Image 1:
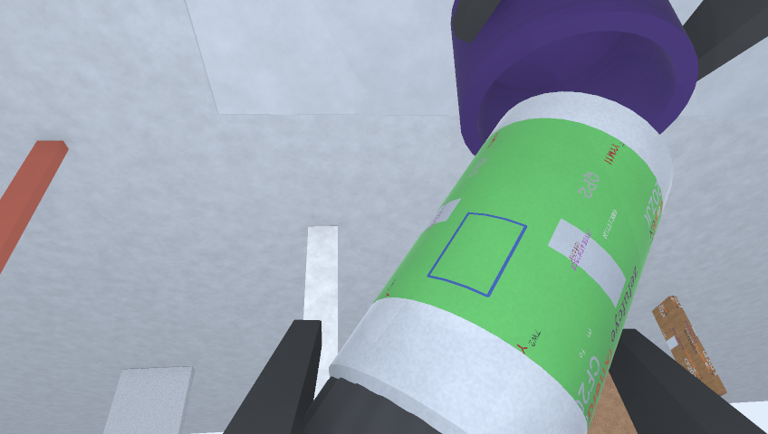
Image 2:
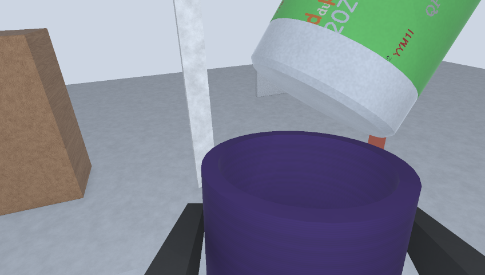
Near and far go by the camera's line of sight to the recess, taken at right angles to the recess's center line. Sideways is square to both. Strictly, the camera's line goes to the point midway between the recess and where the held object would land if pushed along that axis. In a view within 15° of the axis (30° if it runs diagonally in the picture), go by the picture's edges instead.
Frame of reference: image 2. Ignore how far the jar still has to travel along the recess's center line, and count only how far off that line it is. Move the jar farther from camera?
No
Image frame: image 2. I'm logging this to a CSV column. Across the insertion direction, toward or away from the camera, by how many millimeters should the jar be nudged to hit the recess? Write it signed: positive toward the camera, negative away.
1.8
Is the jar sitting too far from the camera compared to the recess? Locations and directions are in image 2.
Yes
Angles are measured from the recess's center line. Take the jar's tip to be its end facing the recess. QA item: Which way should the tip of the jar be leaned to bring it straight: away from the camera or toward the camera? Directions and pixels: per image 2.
The tip should be leaned 18° away from the camera.
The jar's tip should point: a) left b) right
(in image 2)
b
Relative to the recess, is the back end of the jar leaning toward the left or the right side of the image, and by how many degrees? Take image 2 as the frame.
Toward the right side, 26 degrees
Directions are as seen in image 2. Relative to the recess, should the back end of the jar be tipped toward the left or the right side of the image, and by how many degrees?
Toward the left side, 26 degrees
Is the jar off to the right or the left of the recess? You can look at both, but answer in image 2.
It's off to the right.
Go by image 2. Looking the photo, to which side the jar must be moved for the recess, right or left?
Left
